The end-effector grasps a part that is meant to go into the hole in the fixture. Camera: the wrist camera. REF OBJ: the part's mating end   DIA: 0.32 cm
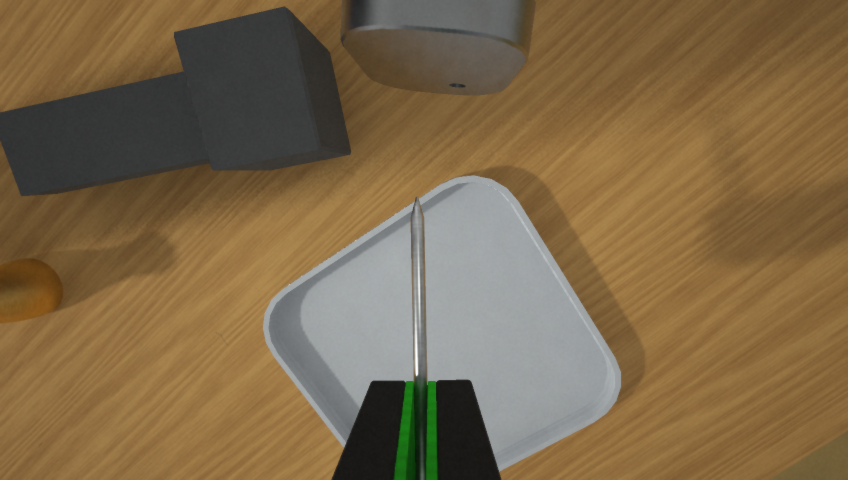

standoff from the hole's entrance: 25.2 mm
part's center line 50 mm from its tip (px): [421, 416]
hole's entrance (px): [457, 85]
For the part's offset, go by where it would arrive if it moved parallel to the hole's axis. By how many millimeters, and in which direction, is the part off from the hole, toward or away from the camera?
2.2 mm toward the camera
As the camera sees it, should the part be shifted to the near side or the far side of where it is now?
the far side
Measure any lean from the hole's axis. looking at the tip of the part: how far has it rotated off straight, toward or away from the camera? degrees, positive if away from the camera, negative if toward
+12°
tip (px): [416, 196]
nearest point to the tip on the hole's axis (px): [445, 198]
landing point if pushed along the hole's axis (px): [427, 80]
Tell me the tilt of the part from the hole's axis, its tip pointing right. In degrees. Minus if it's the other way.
-7
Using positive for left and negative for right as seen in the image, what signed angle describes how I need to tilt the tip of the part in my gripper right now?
-7°
